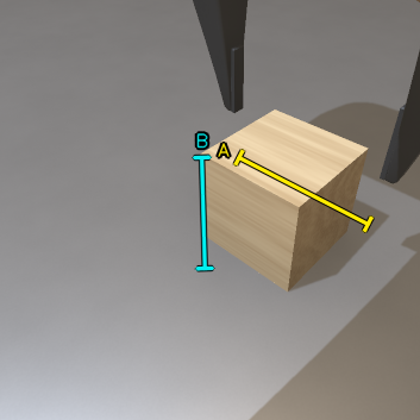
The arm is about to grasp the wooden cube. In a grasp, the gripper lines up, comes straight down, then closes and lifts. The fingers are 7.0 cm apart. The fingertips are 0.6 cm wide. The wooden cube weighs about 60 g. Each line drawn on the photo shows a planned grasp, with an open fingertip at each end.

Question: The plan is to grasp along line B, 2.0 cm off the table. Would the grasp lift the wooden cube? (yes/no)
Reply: no
